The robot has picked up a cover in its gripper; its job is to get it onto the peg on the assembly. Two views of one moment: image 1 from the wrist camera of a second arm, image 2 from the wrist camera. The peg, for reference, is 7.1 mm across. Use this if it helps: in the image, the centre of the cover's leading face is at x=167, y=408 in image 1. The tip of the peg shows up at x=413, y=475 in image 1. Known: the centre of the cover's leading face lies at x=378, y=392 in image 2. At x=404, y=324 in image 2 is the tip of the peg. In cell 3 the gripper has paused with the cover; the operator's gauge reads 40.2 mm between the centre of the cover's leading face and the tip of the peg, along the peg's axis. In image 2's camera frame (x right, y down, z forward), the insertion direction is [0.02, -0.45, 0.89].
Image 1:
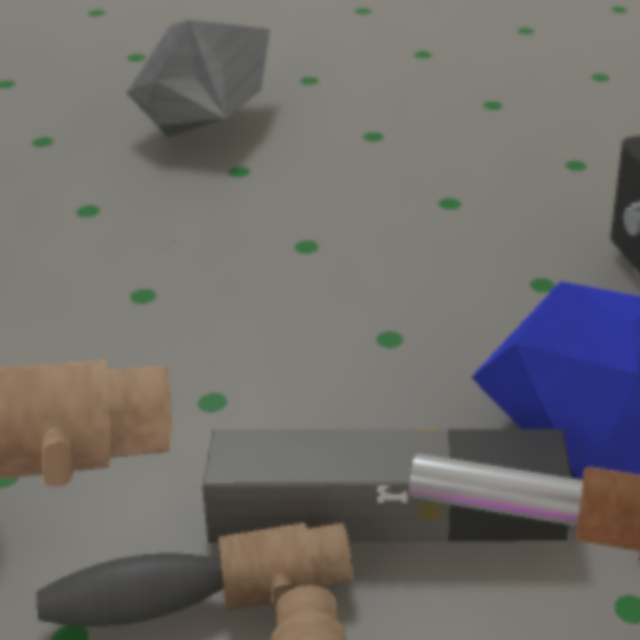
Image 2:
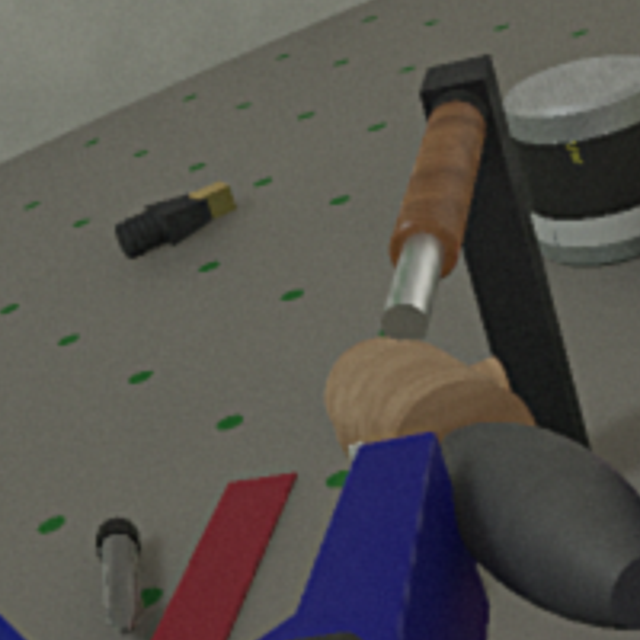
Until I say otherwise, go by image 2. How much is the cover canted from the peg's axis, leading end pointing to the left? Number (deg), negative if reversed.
21
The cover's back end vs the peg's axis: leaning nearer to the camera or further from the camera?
nearer
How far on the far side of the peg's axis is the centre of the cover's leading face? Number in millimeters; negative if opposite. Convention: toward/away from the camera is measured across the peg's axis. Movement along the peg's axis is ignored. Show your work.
Image 2: leading end at x=378, y=392, peg at x=404, y=324
Image 1: leading end at x=167, y=408, peg at x=413, y=475
Let g be the gap along the axis, d the offset away from image 2's camera, and s the offset to the right in image 2
s ≈ -1.1 mm
In image 2 it looks 8.8 mm out along the axis: 0.45 g + 0.89 d = 8.8
In image 1 it looks 41.2 mm out along the axis: 0.99 g - 0.13 d + 0.04 s = 41.2
Solving: g = 40.3 mm, d = -10.5 mm
Final answer: -10.5
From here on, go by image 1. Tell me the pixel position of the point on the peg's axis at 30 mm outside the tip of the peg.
x=239, y=445
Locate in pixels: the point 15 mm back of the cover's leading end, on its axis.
x=70, y=416
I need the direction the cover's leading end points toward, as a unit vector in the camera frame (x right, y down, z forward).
[0.95, -0.02, 0.32]
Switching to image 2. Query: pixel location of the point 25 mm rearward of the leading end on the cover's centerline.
x=448, y=444
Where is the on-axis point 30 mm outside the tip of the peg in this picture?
x=379, y=424
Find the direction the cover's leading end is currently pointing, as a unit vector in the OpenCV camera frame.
[-0.42, -0.20, 0.88]
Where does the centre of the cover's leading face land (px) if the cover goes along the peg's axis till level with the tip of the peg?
x=413, y=261
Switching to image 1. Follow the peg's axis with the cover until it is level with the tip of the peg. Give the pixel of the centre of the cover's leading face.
x=409, y=448
